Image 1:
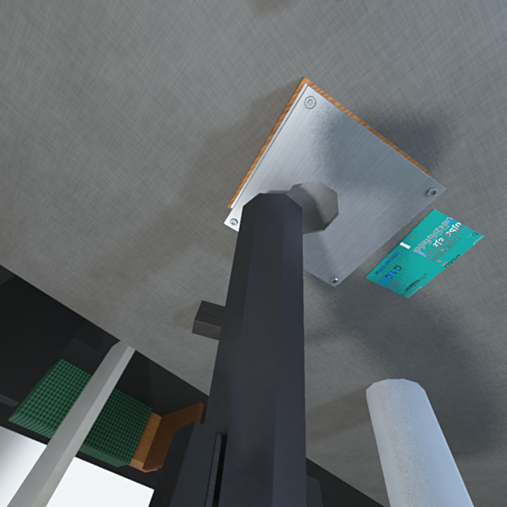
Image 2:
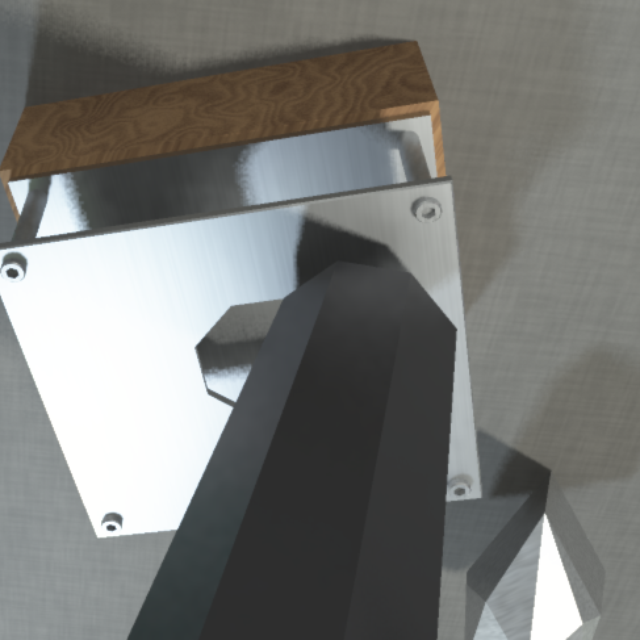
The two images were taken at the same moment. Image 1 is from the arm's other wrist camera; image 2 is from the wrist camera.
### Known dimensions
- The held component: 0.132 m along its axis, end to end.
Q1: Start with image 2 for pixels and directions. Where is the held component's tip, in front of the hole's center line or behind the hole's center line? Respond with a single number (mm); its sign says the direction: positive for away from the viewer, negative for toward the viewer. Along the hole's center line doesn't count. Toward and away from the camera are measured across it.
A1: -13.5

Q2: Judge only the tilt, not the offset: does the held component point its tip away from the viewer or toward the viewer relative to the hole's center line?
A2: Away

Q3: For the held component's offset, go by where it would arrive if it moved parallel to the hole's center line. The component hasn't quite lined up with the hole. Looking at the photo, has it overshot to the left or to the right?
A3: It has overshot to the right.

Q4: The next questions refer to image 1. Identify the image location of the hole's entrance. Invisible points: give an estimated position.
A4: [309, 209]

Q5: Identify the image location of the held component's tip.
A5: [272, 215]

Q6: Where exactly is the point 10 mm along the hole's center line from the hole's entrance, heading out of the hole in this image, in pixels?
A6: [310, 216]

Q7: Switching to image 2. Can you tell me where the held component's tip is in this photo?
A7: [364, 344]

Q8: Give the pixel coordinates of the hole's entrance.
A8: [278, 361]

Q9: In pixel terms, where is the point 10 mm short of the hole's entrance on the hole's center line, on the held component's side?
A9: [279, 394]

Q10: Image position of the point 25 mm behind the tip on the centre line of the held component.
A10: [348, 409]

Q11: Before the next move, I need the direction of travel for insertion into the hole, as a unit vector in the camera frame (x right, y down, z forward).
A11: [0.04, -0.51, 0.86]

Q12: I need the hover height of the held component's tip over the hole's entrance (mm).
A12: 11.1 mm

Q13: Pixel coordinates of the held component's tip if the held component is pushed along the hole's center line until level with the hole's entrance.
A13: [359, 308]

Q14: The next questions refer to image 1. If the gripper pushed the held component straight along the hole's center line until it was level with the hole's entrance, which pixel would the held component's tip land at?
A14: [273, 207]
